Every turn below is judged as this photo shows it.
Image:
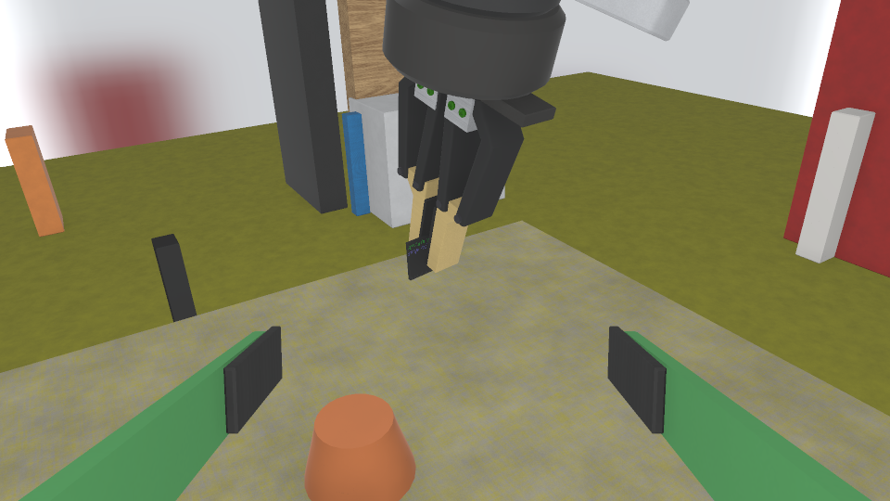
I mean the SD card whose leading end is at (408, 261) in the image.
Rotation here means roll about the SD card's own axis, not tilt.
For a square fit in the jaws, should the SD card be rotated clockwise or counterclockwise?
Clockwise

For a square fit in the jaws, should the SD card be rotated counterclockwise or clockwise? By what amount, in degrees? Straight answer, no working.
Clockwise, 16°
